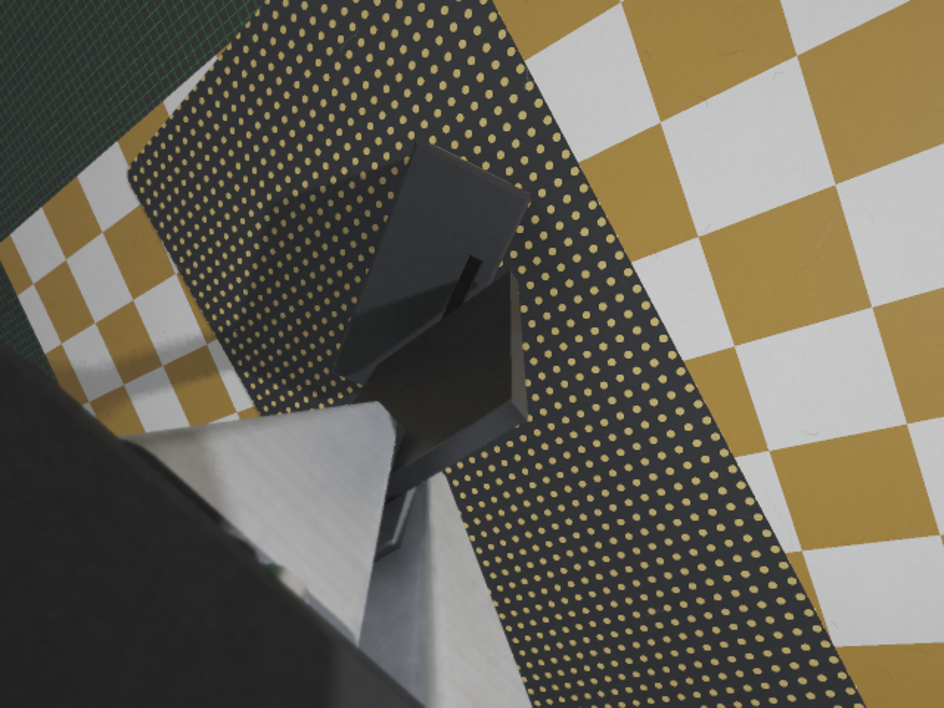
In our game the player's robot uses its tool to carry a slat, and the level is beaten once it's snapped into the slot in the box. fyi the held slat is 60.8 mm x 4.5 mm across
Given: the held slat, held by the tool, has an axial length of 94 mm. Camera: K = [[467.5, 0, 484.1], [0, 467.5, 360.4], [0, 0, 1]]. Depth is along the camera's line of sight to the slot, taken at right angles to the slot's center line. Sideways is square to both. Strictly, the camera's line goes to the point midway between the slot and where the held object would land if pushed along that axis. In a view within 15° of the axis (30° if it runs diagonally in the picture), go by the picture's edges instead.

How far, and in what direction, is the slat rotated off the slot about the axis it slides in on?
28.7 degrees clockwise

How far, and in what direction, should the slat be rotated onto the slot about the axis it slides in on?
28.7 degrees counterclockwise

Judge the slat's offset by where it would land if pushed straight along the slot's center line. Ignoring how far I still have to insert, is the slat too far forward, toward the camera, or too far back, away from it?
It's too far forward.

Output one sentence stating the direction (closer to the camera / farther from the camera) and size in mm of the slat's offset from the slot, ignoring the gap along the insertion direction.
The slat is 7 mm closer to the camera.

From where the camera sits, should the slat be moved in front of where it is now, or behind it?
behind
